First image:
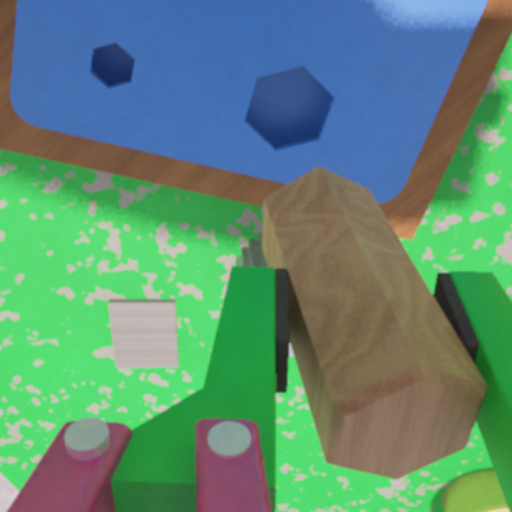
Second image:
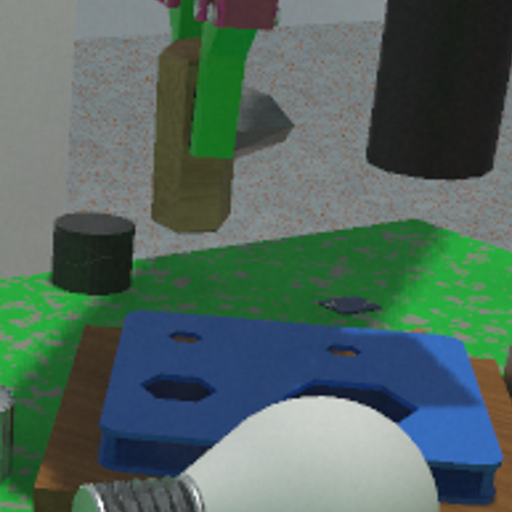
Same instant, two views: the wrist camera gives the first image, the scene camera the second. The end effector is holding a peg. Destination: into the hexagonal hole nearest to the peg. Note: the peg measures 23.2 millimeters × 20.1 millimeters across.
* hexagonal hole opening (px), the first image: (289, 109)
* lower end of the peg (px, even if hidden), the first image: (312, 215)
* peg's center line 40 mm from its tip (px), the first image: (382, 374)
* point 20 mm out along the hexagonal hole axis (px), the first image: (296, 141)
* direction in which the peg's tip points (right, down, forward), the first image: [-0.16, -0.57, 0.81]
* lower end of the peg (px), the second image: (190, 220)
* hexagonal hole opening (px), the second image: (178, 387)
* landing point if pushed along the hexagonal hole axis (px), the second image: (174, 387)
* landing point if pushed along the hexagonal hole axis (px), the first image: (290, 114)
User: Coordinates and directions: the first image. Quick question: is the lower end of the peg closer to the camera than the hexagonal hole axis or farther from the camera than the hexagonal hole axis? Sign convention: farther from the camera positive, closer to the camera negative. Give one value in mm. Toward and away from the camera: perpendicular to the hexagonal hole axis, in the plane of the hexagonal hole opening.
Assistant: 1
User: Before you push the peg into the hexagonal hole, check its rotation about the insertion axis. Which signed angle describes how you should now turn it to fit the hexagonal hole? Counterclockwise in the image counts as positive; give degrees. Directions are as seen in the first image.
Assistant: -15°
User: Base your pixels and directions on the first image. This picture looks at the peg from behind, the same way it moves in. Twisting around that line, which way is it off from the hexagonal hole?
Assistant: Counterclockwise.
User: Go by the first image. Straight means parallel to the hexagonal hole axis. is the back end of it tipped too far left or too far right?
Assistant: right
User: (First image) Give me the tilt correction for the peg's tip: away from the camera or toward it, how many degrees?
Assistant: Away from the camera, 6°
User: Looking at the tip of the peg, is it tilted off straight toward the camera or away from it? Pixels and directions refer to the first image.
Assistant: Toward
